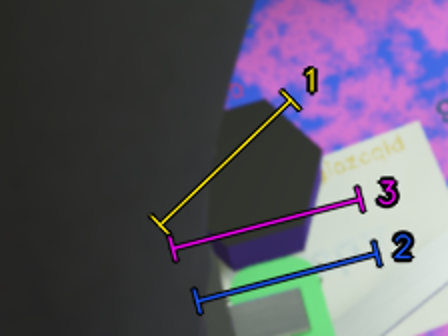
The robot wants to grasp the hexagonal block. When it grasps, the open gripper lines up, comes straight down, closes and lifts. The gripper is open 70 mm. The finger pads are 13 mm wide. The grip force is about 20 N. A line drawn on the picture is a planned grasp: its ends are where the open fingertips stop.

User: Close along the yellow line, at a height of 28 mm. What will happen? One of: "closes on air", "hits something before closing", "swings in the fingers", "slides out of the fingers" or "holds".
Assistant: holds
